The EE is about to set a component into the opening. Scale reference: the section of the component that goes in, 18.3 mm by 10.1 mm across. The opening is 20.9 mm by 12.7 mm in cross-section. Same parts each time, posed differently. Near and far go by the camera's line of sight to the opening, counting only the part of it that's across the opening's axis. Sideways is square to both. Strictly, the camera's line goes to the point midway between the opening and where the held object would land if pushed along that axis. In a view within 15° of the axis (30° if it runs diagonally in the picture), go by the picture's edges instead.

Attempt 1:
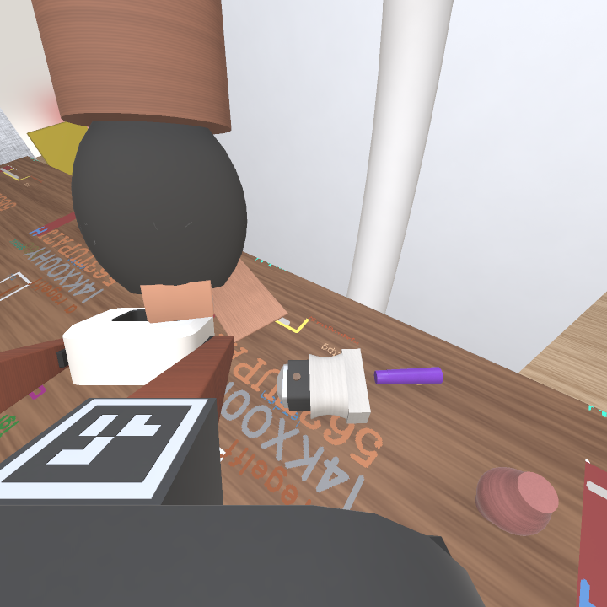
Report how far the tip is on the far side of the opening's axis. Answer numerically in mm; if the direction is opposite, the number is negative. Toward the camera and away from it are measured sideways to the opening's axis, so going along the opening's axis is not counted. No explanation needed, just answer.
-6.2
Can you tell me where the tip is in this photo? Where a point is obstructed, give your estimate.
(183, 313)

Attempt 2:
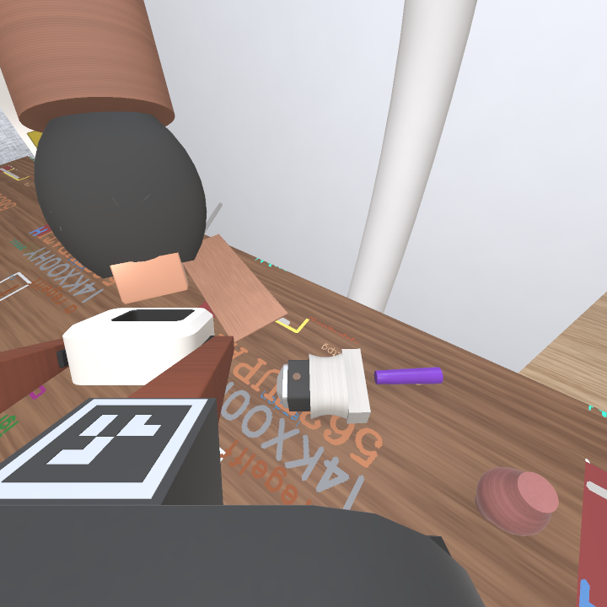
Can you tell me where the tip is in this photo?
(158, 295)

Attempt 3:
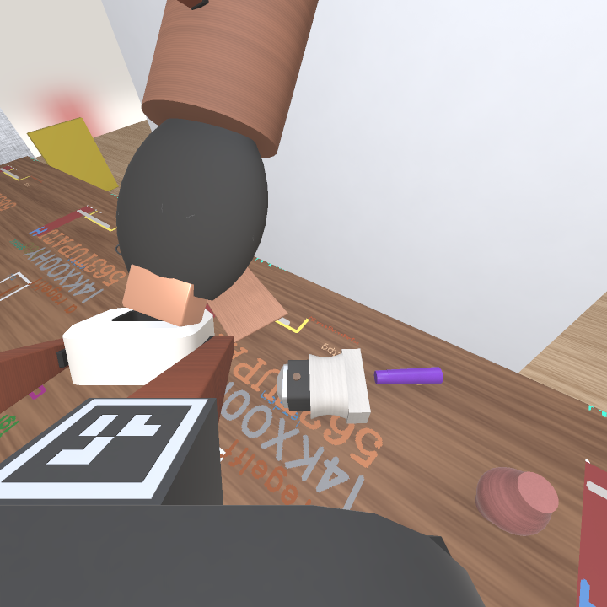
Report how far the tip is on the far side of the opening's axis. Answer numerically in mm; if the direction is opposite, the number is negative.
-13.7
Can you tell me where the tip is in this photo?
(162, 315)

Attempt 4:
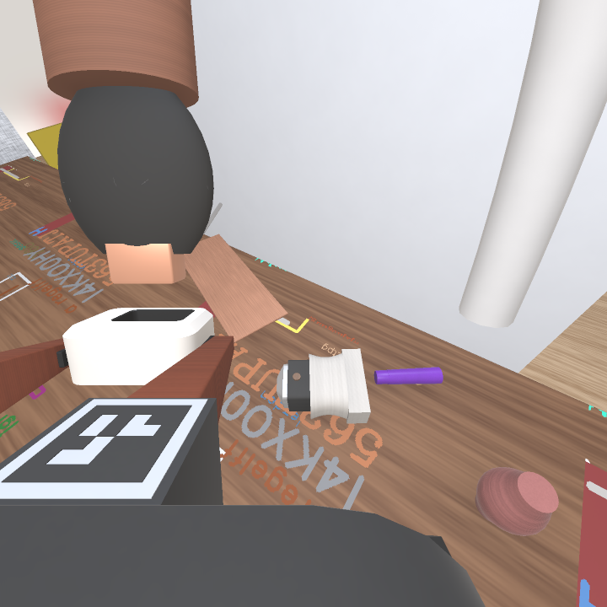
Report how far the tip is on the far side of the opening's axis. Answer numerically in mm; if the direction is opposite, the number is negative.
0.0
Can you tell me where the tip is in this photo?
(150, 280)

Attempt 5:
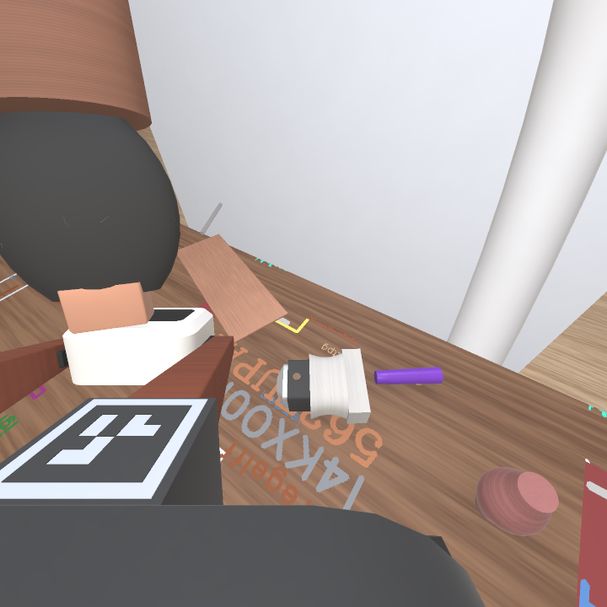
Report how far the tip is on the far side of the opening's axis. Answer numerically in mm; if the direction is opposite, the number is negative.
-7.1
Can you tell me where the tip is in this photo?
(116, 323)

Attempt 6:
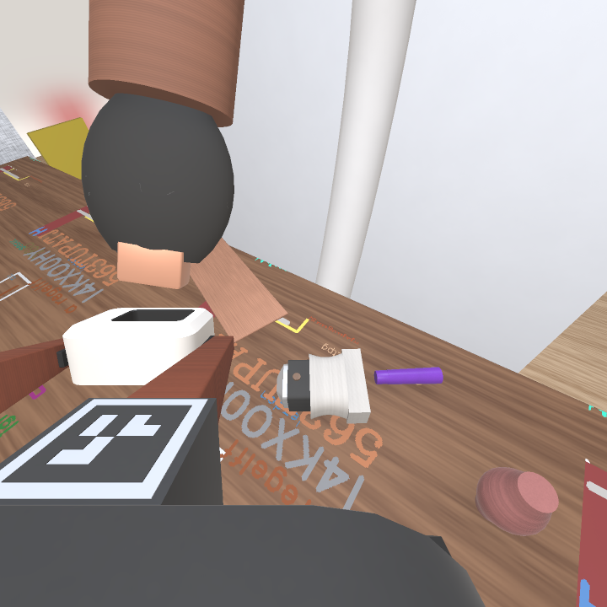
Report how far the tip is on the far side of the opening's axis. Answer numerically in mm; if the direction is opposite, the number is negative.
+2.6
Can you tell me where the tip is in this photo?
(155, 282)

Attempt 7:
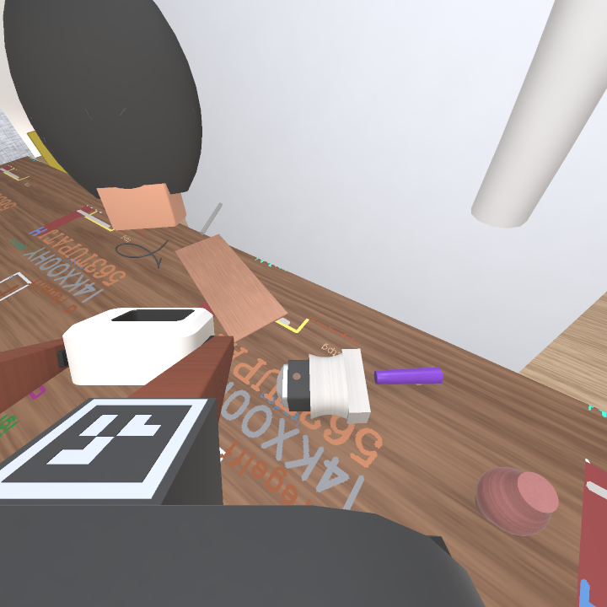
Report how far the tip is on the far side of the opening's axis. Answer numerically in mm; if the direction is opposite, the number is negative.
+1.0
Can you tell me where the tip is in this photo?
(152, 223)

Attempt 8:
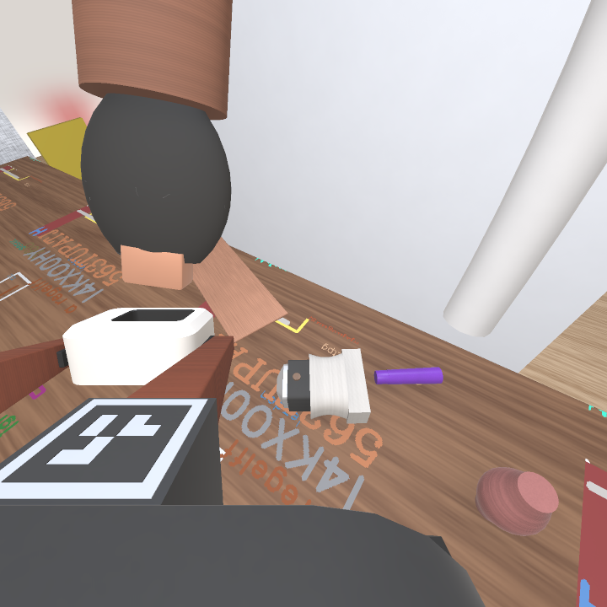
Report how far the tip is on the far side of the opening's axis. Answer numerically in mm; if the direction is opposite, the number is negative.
+4.5
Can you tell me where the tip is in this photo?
(159, 282)
